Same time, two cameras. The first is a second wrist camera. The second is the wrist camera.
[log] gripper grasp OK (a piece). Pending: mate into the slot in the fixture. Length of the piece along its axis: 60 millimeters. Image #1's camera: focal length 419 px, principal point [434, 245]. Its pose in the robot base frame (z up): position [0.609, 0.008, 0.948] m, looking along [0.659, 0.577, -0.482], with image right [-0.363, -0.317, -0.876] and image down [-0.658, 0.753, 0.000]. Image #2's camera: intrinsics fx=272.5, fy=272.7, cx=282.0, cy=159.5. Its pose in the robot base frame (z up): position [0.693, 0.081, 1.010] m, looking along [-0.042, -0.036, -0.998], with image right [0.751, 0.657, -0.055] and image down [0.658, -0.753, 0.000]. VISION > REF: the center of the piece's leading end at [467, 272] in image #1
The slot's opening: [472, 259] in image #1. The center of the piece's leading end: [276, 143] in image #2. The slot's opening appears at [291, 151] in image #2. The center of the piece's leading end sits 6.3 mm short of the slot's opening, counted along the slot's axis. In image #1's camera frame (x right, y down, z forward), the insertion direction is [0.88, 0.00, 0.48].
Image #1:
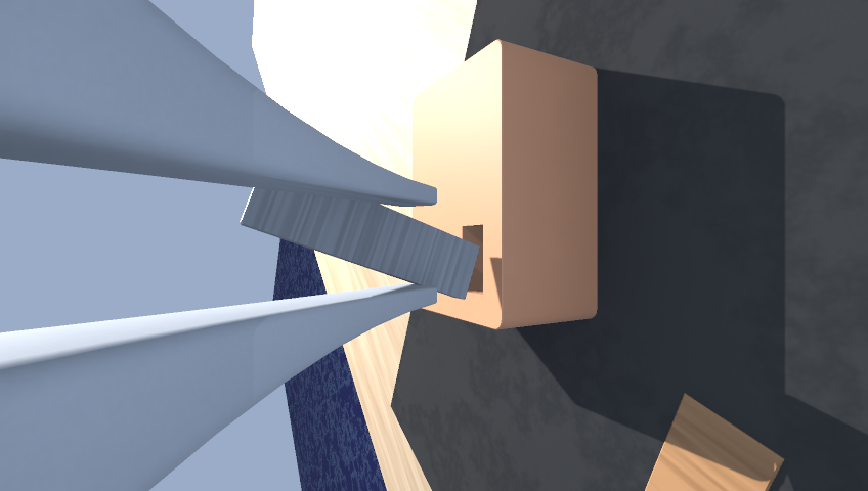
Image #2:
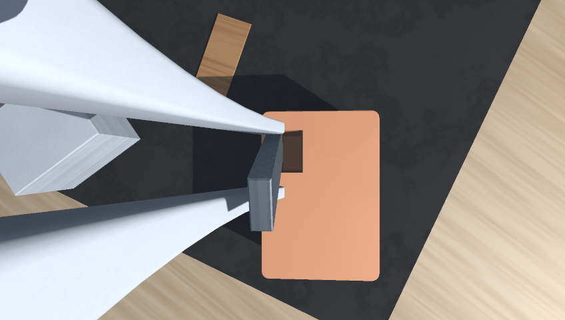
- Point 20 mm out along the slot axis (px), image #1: [414, 260]
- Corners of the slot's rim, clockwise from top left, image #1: [462, 226], [483, 224], [483, 294], [462, 291]
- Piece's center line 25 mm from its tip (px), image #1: [391, 243]
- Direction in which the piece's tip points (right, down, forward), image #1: [0.83, 0.33, 0.45]
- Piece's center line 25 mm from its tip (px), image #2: [271, 161]
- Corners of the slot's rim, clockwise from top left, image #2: [279, 130], [302, 130], [302, 172], [279, 172]
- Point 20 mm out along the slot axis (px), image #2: [289, 149]
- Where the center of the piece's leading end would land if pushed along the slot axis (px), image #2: [277, 144]
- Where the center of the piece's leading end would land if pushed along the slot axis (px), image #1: [485, 272]
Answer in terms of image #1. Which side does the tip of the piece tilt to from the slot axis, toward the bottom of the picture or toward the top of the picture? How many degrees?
19.4° down
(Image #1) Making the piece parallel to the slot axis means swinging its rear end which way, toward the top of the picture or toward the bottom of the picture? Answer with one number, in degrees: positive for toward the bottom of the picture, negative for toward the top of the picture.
19.4
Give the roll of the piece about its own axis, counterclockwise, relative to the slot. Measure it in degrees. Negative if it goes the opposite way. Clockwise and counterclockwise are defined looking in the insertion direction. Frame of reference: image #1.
0.0
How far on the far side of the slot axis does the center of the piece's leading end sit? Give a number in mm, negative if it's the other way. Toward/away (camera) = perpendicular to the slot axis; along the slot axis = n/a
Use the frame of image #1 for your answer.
-7
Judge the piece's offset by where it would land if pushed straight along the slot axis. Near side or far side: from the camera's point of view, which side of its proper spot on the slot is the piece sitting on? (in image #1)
Near side
